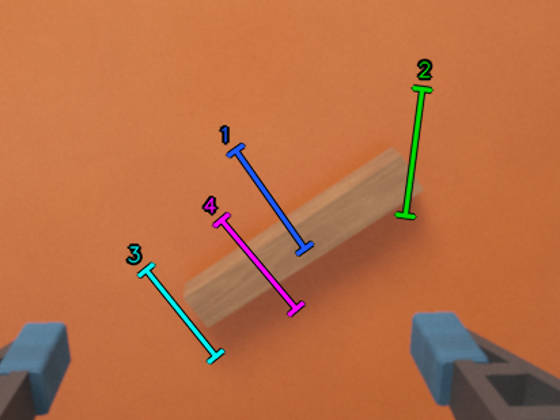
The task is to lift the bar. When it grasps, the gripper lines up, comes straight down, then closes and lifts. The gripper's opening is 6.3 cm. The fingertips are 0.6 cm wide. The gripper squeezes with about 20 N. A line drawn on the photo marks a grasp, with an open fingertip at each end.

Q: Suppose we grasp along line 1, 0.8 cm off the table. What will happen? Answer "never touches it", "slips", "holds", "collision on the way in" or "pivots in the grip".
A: collision on the way in
